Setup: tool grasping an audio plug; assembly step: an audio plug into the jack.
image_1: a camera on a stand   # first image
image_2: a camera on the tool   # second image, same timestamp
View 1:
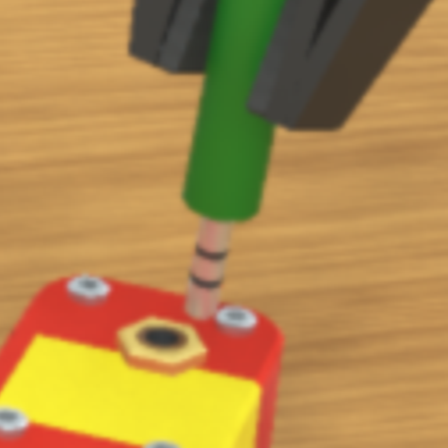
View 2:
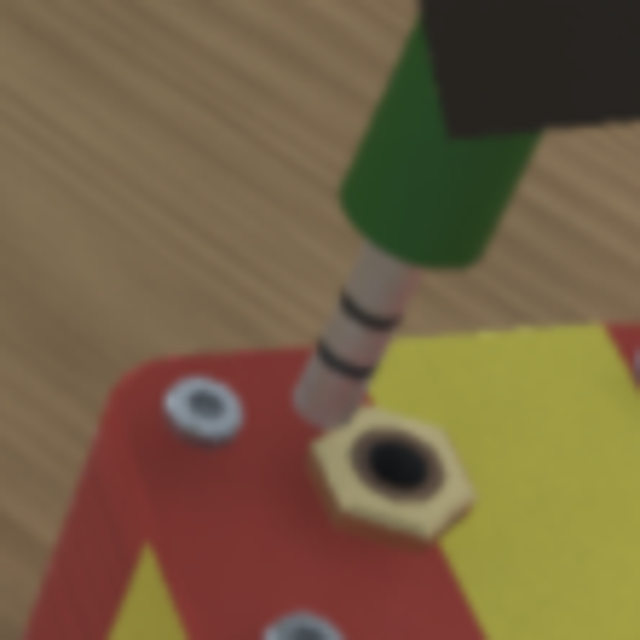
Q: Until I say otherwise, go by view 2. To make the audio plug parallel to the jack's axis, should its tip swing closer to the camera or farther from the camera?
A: Farther
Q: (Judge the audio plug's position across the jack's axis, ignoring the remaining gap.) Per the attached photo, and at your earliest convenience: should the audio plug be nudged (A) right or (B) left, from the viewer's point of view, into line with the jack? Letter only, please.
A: A
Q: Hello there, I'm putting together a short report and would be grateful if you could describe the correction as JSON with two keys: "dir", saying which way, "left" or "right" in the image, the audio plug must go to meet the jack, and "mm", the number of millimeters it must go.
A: {"dir": "right", "mm": 5.0}
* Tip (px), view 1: [199, 312]
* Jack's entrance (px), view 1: [162, 337]
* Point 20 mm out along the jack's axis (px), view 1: [181, 164]
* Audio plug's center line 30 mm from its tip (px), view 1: [246, 68]
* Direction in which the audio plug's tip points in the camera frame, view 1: [-0.16, 0.91, 0.39]
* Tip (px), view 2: [320, 414]
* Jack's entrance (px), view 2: [397, 465]
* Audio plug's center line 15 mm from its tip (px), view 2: [420, 203]
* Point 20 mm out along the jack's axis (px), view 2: [520, 208]
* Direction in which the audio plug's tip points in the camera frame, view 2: [-0.38, 0.81, 0.44]
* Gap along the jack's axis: 1.6 mm
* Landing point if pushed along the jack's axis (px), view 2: [311, 432]
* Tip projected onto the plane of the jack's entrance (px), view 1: [197, 326]
